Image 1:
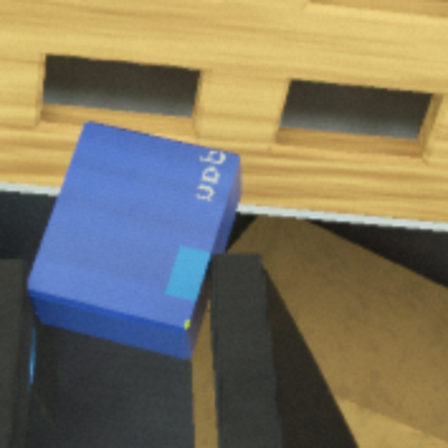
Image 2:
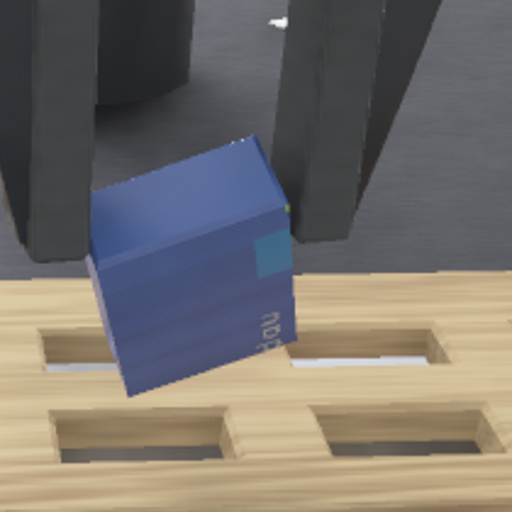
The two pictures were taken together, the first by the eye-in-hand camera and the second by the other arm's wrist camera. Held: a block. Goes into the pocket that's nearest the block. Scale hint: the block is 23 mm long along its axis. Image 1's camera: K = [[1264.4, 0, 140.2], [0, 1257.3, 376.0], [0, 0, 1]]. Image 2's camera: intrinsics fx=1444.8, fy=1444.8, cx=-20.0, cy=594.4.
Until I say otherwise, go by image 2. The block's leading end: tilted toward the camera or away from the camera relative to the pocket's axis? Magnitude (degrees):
28° away

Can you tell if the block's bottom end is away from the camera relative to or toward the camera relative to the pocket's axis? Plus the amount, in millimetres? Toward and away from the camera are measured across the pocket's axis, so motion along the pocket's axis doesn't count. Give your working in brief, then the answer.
Image 2: leading end at [199, 339], pocket at [144, 433]
Image 1: leading end at [166, 154], pocket at [121, 100]
Let g be the gap along the axis, d the offset away from image 2's camera, and s the offset to the right in image 2
s ≈ 5.1 mm
In image 2 it looks 10.5 mm out along the axis: 0.86 g + 0.51 d - 0.01 s = 10.5
In image 1 it looks 6.2 mm out along the axis: 0.58 g - 0.78 d + 0.23 s = 6.2
Solving: g = 11.2 mm, d = 1.9 mm
Answer: 1.9 mm away

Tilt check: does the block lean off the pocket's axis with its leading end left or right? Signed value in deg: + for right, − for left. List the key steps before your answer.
Leading end at [199, 339]
20 mm back along its center line: [179, 218]
If it were straight, that would be at [217, 158]
The difference has a component of 32.7 px left
At about 10.27 px/mm, that's 32.7 / 10.27 = 3.2 mm
Its tail end leans asin(3.2 / 20) = 9° that way, so its leading end points right
Answer: 9

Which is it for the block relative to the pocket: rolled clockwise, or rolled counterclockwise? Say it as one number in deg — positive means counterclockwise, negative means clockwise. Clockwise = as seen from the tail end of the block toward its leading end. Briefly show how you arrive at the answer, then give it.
Across its leading end, its midline runs from [122, 365] to [277, 312]
Matched to the pocket, that would run from [119, 356] to [280, 322]
So it's rolled about 8° counterclockwise
Answer: 8

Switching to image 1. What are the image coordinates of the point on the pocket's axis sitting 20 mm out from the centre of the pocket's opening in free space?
[120, 203]

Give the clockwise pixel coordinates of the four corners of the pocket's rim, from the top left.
[45, 57], [205, 73], [193, 140], [40, 125]

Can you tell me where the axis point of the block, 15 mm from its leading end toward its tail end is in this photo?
[129, 266]

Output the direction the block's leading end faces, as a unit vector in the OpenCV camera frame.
[0.29, -0.91, 0.29]

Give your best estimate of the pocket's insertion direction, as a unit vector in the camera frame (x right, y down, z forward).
[0.00, -0.74, 0.67]

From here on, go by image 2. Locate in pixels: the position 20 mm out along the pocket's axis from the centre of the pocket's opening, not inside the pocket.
[157, 267]

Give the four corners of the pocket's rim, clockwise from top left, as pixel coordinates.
[54, 413], [223, 409], [239, 455], [61, 459]

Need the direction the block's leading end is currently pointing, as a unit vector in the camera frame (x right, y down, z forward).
[0.23, 0.43, 0.87]

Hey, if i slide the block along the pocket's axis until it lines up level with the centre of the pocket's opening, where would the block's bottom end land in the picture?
[190, 429]

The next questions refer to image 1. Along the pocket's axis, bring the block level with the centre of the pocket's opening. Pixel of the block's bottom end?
[164, 98]

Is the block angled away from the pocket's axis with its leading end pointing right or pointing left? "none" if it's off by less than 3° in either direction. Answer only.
right

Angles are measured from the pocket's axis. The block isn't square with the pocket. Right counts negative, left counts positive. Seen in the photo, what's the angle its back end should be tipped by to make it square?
-17°
